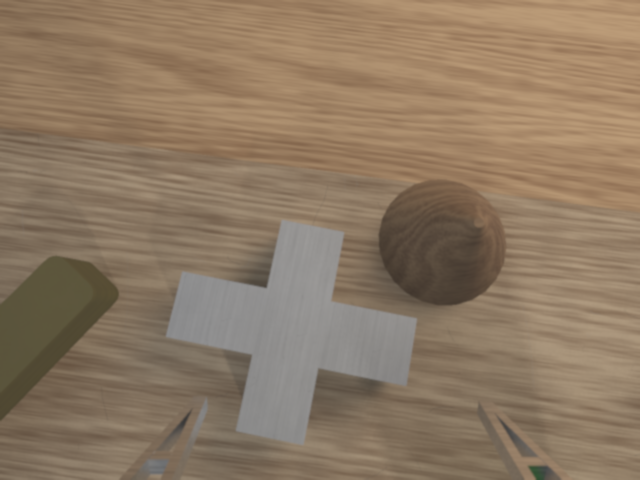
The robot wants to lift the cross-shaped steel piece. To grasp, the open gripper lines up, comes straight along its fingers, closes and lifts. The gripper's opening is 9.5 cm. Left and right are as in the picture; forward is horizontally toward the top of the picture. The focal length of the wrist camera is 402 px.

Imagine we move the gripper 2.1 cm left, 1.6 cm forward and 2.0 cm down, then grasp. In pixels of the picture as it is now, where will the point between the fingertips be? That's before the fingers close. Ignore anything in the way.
(288, 352)

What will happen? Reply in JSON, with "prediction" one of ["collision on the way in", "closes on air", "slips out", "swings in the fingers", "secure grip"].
{"prediction": "closes on air"}

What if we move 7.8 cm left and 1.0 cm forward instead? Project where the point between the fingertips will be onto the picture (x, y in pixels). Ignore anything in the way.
(123, 375)
